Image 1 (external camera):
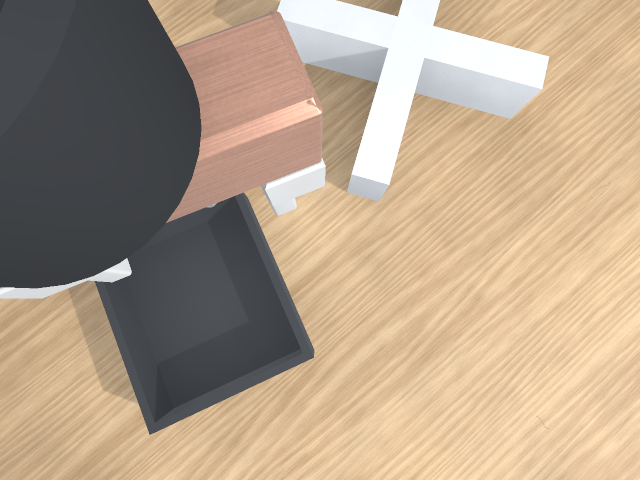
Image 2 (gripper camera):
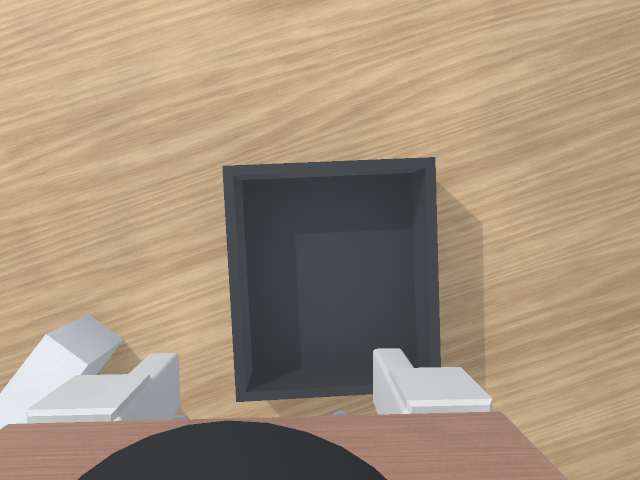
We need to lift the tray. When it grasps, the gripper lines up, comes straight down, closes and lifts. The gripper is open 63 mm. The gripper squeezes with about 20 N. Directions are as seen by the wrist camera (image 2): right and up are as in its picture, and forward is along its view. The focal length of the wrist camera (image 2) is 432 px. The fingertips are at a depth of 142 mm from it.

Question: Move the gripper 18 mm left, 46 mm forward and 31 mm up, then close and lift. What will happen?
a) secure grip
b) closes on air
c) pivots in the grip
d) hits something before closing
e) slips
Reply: a
